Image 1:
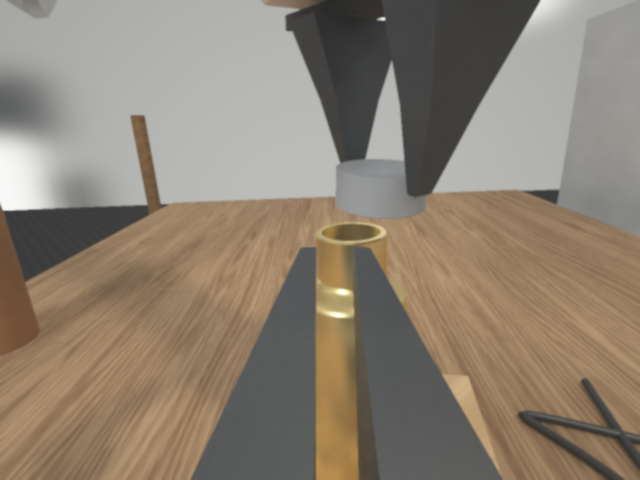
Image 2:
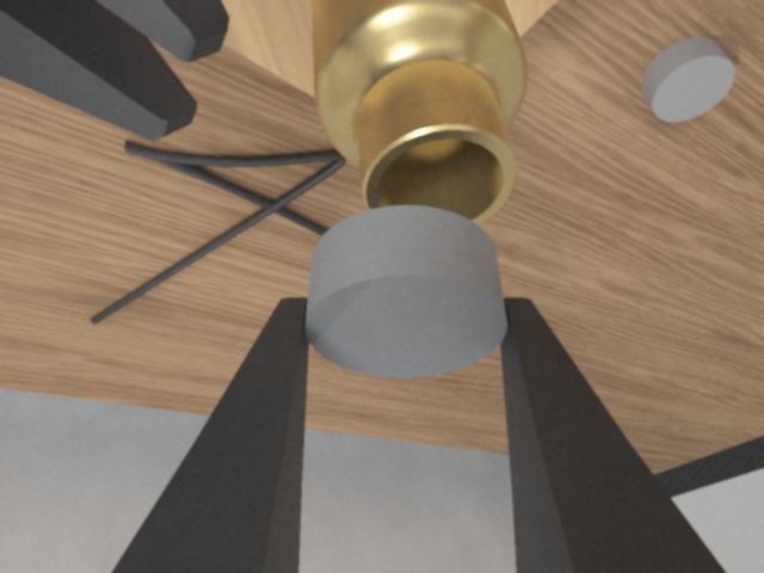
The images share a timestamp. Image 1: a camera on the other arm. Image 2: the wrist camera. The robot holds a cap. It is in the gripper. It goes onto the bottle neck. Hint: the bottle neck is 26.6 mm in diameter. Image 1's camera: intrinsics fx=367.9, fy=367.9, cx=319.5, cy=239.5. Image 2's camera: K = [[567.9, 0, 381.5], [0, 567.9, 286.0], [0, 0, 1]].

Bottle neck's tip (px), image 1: (351, 231)
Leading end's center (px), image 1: (379, 204)
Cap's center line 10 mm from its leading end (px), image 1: (381, 176)
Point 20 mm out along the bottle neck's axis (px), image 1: (350, 177)
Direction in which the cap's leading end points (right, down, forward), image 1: [0.00, 0.92, 0.39]
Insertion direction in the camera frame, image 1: [0.04, 0.95, 0.31]
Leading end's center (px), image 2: (403, 267)
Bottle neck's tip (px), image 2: (440, 189)
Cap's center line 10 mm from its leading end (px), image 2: (405, 317)
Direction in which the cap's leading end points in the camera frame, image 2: [0.00, -0.82, 0.57]
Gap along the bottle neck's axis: 10.4 mm
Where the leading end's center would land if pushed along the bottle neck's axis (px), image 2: (397, 221)
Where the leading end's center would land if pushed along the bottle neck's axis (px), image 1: (379, 232)
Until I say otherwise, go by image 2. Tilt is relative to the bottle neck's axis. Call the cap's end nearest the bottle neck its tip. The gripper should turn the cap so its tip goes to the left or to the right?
So the tip goes to the left.
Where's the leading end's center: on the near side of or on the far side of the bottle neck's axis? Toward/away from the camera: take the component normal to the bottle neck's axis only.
Far side
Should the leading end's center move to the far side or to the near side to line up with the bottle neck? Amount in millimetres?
6.3 mm to the near side
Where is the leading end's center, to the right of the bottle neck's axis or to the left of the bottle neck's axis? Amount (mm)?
8.4 mm left
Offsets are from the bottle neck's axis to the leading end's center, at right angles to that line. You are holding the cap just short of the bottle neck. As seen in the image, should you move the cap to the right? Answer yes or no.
Yes
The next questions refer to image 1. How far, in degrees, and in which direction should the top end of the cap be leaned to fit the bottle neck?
3° to the left
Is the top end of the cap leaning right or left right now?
Right
